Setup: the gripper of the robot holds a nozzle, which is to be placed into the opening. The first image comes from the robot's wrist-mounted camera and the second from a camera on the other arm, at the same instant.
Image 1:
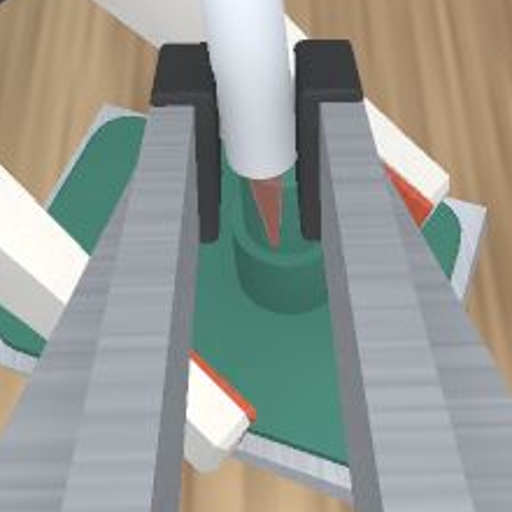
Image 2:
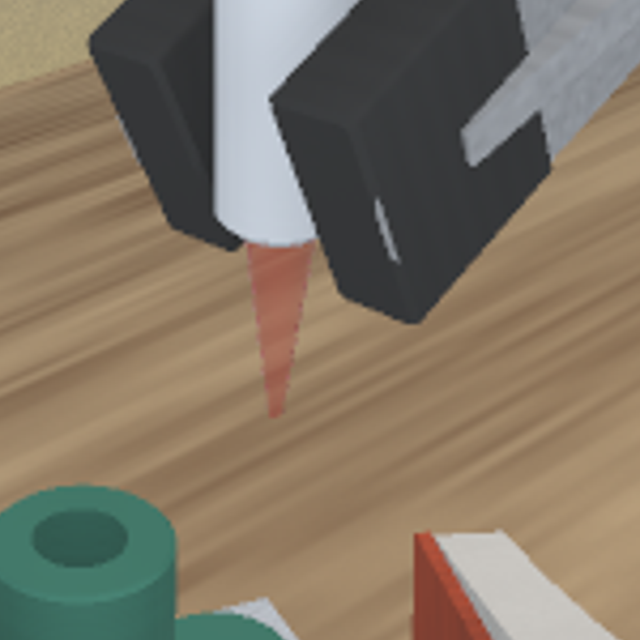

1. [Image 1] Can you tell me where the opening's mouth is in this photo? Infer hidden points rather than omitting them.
(284, 146)

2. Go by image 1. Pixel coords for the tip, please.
(274, 243)

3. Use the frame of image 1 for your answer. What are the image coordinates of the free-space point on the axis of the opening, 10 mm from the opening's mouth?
(282, 103)

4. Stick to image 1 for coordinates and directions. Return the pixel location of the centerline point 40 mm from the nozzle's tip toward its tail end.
(244, 23)

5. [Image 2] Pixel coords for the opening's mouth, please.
(79, 537)

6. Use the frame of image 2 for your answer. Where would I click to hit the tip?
(275, 413)

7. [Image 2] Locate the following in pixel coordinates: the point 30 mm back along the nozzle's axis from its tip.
(285, 55)

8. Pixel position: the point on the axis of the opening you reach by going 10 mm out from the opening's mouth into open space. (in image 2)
(76, 424)

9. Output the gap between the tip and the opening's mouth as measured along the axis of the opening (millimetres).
3.2 mm

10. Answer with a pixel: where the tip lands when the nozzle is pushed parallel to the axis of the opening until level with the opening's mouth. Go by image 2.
(273, 447)

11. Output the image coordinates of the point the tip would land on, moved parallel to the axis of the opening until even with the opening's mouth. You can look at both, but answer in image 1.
(275, 256)

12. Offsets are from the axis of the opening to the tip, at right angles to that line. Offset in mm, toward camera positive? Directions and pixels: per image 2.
-12.2 mm

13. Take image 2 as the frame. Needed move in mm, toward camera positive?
12.2 mm

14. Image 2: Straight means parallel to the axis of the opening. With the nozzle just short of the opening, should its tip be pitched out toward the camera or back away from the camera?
Out toward the camera

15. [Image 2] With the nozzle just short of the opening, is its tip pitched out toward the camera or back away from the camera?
Back away from the camera

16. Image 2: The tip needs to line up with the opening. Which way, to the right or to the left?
Left

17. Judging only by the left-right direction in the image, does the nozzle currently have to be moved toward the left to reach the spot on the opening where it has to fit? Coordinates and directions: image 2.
Yes

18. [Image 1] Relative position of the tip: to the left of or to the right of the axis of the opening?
Left

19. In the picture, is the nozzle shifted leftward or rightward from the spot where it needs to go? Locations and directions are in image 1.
It's shifted leftward.
